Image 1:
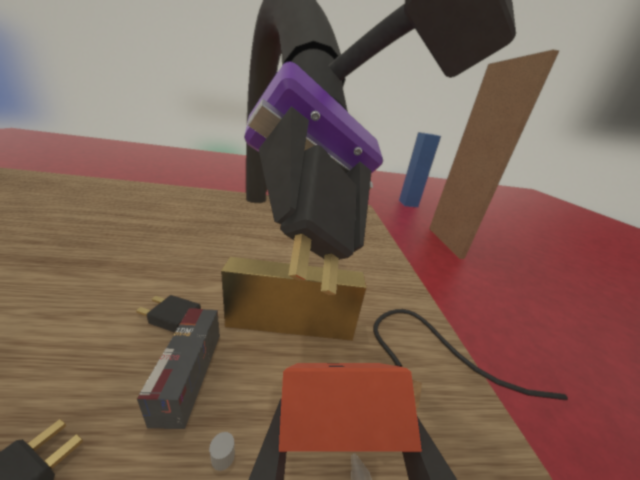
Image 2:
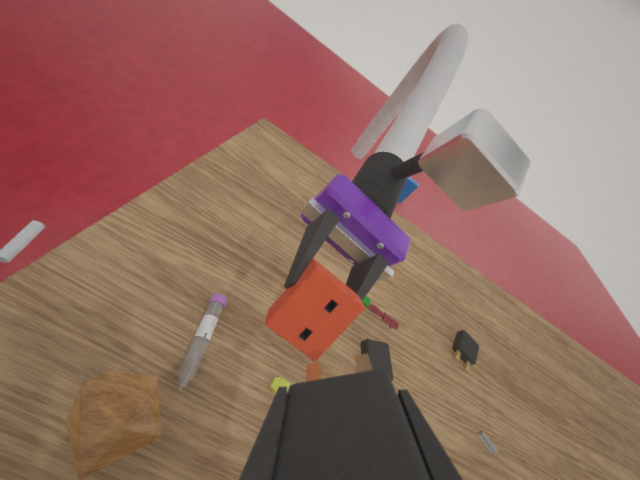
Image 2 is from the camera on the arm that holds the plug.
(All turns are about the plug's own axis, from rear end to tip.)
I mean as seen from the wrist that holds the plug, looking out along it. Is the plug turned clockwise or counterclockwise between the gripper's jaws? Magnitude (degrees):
12° counterclockwise
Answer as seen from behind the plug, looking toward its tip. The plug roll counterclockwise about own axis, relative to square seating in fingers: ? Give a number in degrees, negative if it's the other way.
12
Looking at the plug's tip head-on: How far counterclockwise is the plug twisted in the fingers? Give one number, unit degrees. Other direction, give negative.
-12
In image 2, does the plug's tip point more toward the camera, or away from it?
Away
